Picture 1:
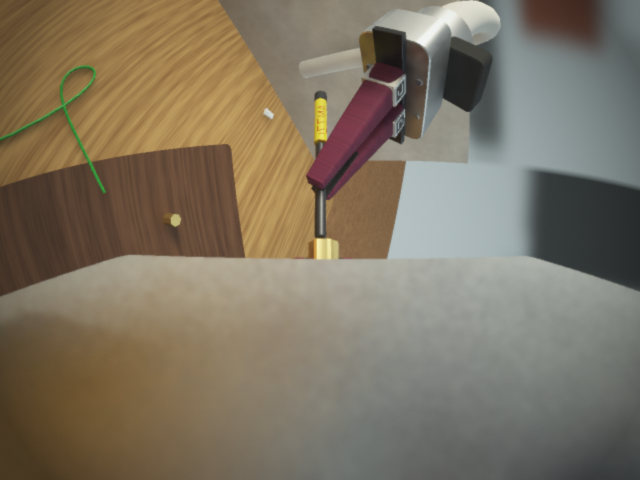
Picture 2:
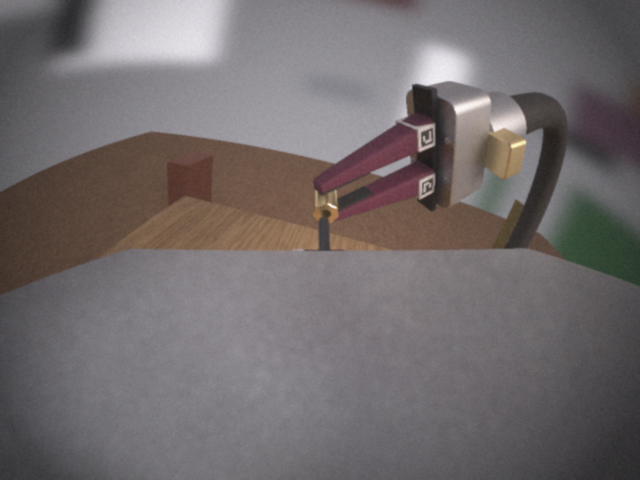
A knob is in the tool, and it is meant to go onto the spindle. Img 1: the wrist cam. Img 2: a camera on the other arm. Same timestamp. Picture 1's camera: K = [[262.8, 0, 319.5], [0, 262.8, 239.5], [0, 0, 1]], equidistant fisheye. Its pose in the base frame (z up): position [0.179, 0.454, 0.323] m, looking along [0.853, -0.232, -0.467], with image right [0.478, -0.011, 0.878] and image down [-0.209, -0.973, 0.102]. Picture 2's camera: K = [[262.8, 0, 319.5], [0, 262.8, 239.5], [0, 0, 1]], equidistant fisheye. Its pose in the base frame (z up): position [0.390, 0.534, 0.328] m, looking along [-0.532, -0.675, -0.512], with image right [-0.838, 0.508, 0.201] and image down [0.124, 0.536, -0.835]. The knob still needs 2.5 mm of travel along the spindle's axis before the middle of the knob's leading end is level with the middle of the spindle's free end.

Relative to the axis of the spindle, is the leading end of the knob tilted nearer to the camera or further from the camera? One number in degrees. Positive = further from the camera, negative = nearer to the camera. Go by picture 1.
0

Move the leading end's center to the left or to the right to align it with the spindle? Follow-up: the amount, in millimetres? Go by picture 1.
2 mm left
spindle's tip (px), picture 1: [320, 239]
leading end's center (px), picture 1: [323, 242]
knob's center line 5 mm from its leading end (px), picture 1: [323, 251]
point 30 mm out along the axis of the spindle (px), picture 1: [320, 294]
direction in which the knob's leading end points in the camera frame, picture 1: [0.00, -0.95, 0.31]
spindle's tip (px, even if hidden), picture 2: [323, 219]
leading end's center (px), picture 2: [325, 214]
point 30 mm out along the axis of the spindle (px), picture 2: [323, 191]
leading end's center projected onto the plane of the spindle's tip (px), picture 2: [325, 216]
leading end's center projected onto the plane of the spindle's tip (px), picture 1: [323, 238]
